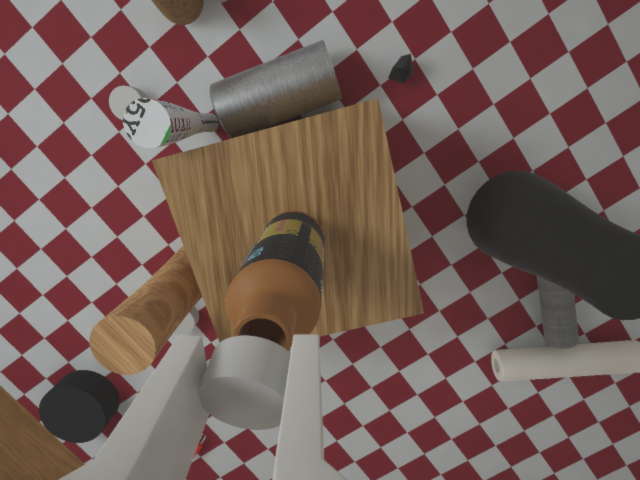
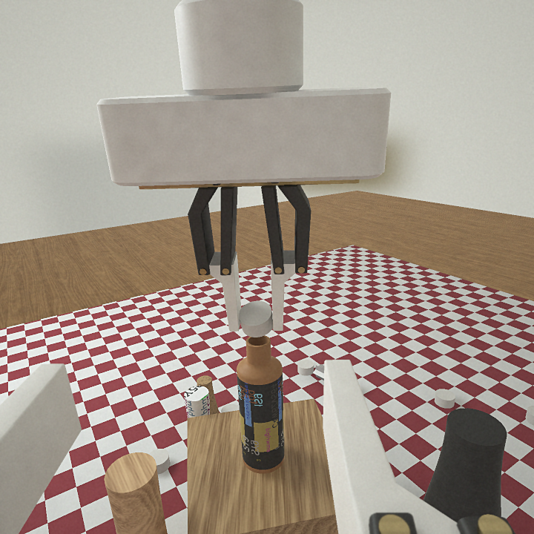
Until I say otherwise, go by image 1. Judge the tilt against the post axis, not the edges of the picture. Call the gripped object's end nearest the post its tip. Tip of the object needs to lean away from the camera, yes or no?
Yes
